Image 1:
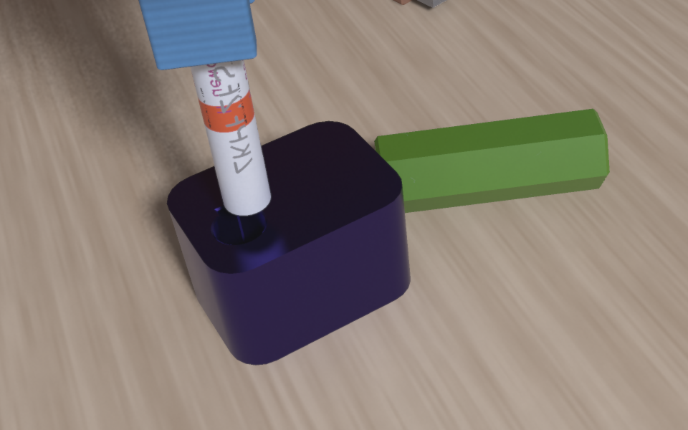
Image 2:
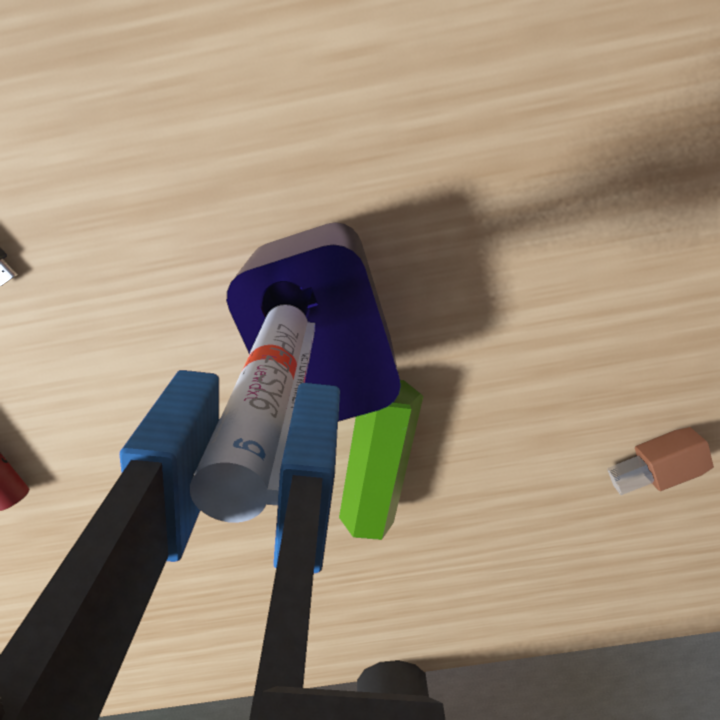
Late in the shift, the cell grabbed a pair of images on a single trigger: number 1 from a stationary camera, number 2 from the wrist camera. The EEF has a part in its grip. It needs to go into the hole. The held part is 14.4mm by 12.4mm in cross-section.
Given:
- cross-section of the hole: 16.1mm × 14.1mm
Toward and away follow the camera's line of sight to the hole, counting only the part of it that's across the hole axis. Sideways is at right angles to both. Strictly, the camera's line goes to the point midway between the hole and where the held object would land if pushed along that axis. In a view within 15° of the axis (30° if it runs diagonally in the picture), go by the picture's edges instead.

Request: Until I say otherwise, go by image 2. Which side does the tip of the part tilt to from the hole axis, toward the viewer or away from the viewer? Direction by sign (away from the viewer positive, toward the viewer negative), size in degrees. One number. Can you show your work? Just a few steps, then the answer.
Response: If it were straight, the part would be seen about 22° from end-on
It's seen about 23° from end-on
Its rear end leans 23 - 22 = 1° away from the viewer, so its tip points toward the viewer
Answer: -1
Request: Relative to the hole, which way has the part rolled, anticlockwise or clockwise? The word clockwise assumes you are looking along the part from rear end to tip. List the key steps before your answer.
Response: Across its tip, its midline runs from (262, 322) to (311, 327)
Matched to the hole, that would run from (263, 331) to (309, 318)
So it's rolled about 25° clockwise
Answer: Clockwise
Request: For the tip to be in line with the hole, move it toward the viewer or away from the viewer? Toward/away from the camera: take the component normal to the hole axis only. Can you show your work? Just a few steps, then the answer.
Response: Image 2: tip at (286, 325), hole at (285, 305)
Image 1: tip at (247, 198), hole at (239, 224)
Let g be the gap along the axis, d the offset away from image 2's camera, and s the offset to the right in image 2
s ≈ 2.2 mm
In image 2 it looks 5.4 mm out along the axis: 0.35 g + 0.94 d - 0.02 s = 5.4
In image 1 it looks 6.0 mm out along the axis: 0.74 g - 0.26 d + 0.62 s = 6.0
Solving: g = 7.3 mm, d = 3.1 mm
Answer: Toward
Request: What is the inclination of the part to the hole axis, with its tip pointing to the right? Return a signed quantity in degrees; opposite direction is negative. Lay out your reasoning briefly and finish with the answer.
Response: Tip at (286, 325)
50 mm back along its center line: (254, 420)
If it were straight, that would be at (258, 417)
The difference has a component of 3.0 px to the left
At about 5.12 px/mm, that's 3.0 / 5.12 = 0.6 mm
Its rear end leans asin(0.6 / 50) = 1° that way, so its tip points to the right
Answer: 1
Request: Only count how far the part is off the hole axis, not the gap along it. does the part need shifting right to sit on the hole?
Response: no
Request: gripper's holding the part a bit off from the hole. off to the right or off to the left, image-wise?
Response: to the right
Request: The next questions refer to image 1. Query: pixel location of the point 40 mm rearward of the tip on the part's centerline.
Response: (219, 73)
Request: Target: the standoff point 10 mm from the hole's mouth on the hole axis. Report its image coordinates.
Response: (232, 196)
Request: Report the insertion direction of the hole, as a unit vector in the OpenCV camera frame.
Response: [0.11, 0.72, 0.68]
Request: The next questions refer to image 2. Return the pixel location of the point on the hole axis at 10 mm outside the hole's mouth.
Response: (281, 316)
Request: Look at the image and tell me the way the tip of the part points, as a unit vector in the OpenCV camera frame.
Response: [-0.01, -0.44, 0.90]
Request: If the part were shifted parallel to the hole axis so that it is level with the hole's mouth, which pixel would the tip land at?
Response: (289, 316)
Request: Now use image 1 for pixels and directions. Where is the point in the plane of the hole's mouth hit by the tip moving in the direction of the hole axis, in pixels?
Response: (252, 219)
